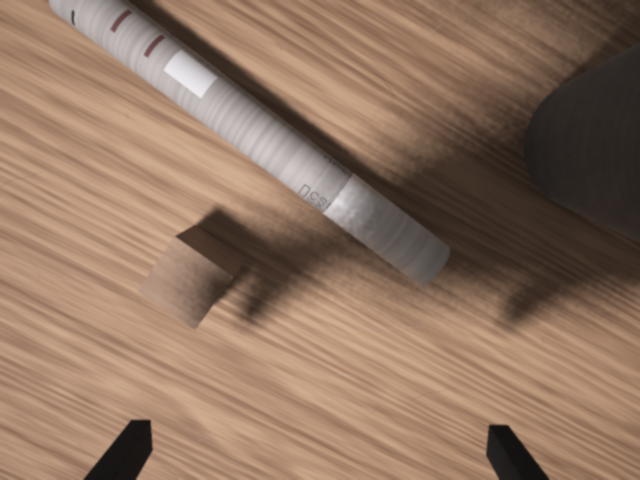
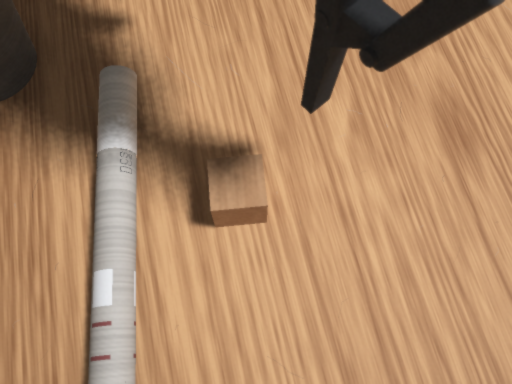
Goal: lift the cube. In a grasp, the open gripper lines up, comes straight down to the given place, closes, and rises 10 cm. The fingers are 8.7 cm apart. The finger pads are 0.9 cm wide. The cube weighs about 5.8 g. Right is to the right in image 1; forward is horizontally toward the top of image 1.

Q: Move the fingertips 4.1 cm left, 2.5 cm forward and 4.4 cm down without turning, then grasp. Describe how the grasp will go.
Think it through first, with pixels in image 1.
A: Open fingertips: [78, 290] and [328, 293]
Their height above the table: 0.4 cm
Way in: clear.
The fingers overlap it by 1.7 cm from their tips.
They meet a corner or a slope.
That's too steep for friction to hold.
Answer: It slips out as the fingers close.
